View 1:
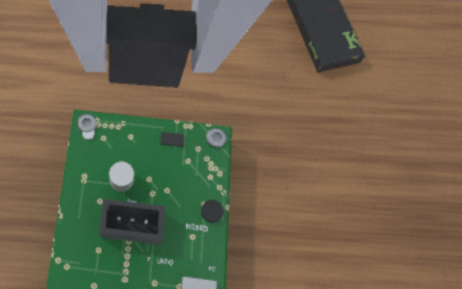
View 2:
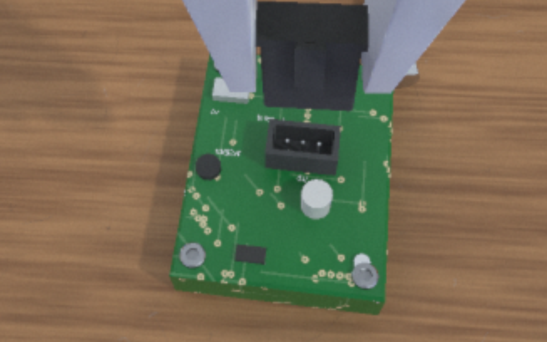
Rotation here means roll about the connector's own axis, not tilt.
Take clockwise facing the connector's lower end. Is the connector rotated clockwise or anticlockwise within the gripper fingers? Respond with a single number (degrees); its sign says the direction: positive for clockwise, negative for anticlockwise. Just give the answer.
-3
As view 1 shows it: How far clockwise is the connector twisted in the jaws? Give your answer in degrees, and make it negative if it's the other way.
+3
